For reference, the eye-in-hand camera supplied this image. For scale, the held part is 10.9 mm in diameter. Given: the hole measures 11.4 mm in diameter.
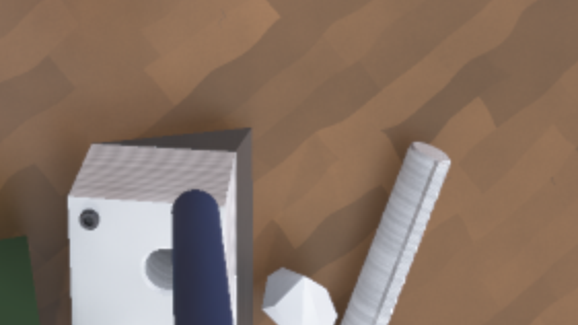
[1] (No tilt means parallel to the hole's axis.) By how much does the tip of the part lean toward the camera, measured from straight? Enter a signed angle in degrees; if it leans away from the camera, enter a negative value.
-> -9°
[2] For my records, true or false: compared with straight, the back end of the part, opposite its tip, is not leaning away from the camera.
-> True
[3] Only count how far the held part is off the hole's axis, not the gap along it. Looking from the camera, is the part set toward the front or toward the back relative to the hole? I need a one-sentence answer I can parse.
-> It is set toward the front.
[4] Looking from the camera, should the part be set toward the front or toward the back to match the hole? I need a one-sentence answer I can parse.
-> It should be set toward the back.
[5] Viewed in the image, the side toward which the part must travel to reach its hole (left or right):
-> Left
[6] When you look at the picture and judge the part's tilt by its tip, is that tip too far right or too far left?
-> The tip is too far left.
